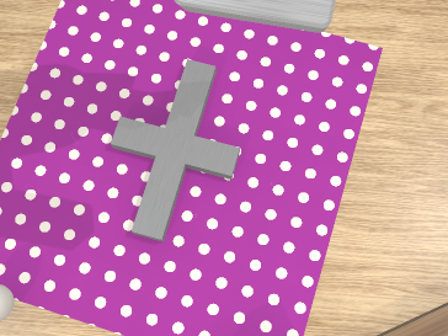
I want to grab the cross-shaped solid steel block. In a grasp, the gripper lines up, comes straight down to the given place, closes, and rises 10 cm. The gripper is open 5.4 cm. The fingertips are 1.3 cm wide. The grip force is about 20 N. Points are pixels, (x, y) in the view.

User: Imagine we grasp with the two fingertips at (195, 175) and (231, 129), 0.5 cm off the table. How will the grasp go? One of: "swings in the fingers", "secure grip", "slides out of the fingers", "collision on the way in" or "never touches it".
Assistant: swings in the fingers
